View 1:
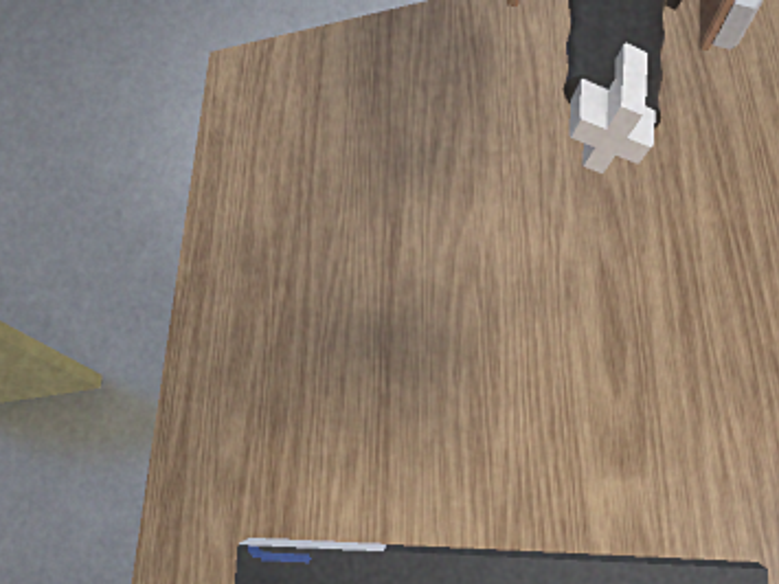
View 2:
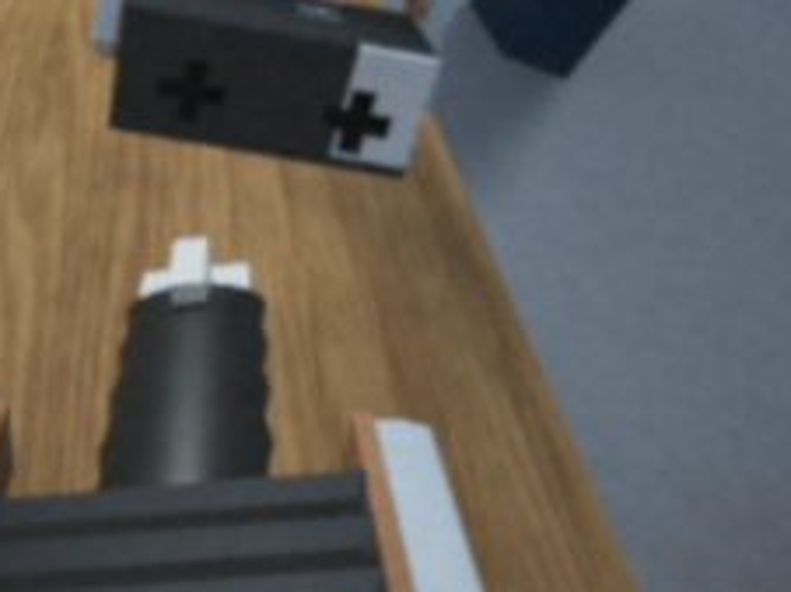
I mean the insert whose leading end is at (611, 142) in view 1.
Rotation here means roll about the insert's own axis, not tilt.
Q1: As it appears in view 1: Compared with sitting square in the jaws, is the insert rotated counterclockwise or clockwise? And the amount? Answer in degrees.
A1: 11° clockwise

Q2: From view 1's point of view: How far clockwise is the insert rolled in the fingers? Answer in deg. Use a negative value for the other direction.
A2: 11
